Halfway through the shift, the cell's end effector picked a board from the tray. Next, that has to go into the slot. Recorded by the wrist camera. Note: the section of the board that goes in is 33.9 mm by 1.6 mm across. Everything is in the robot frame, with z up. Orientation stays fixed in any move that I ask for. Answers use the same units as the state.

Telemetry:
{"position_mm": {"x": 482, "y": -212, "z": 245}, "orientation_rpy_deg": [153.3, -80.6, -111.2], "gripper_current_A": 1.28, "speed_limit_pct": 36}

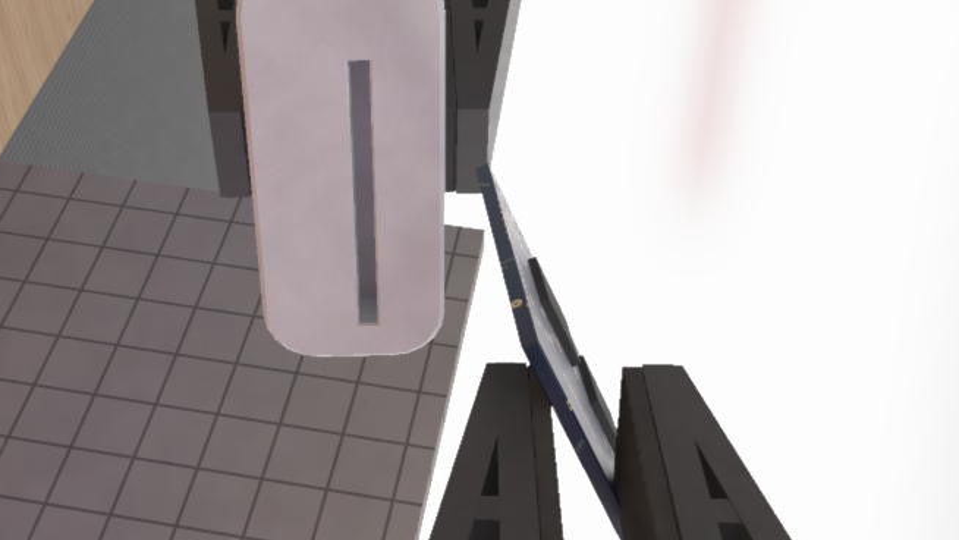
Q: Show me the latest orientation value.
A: [153.3, -80.6, -111.2]
